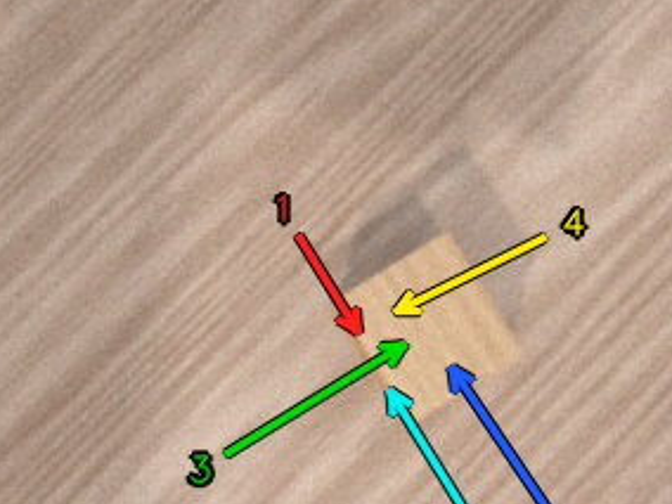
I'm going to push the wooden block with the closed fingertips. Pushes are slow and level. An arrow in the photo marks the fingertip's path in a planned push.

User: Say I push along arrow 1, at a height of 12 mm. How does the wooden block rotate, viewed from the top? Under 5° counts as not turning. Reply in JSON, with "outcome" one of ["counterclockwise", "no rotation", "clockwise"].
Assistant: {"outcome": "counterclockwise"}
